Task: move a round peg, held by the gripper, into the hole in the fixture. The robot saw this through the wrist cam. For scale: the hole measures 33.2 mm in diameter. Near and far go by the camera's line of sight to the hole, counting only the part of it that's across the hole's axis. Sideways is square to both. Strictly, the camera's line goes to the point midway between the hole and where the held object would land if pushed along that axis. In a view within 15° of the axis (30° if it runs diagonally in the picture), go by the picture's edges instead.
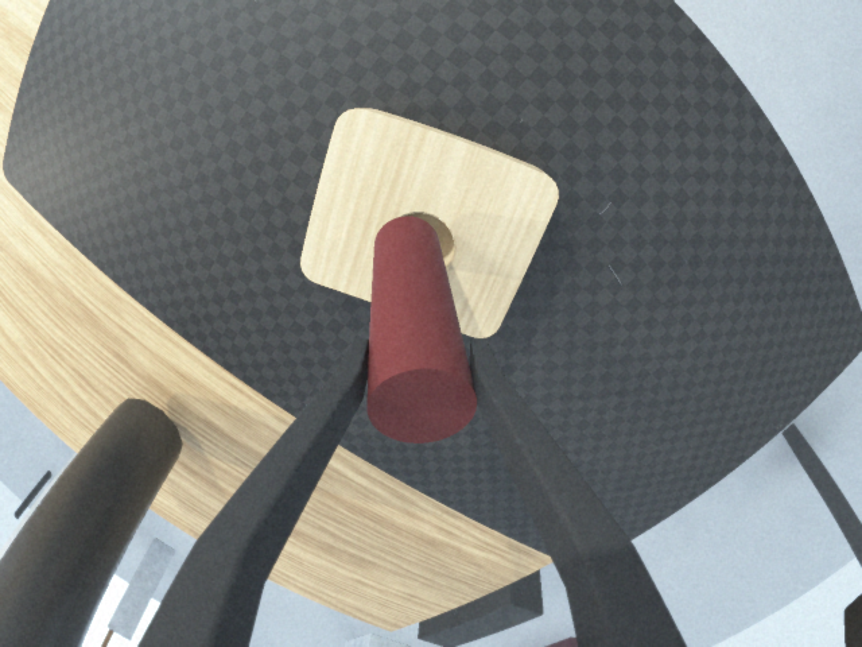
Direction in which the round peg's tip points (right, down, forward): [-0.09, -0.59, 0.80]
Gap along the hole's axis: 12.3 mm
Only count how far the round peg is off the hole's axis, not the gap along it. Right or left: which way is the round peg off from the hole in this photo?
It's off to the left.
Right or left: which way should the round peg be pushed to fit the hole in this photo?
It should be pushed to the right.
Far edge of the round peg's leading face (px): (396, 273)
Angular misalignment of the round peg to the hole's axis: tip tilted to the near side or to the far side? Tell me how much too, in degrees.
Near side, 4°
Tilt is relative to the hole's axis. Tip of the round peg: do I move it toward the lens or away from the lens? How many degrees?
Away from the lens, 4°
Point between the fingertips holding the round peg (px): (419, 353)
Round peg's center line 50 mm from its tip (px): (412, 310)
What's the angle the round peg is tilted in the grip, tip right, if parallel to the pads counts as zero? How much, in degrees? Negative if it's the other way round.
-5
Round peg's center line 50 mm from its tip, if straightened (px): (387, 292)
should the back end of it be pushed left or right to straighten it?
left
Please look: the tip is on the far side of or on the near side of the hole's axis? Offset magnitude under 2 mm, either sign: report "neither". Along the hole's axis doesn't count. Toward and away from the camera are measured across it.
Near side
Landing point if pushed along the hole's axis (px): (410, 238)
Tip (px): (406, 246)
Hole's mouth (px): (419, 247)
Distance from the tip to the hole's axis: 6.1 mm
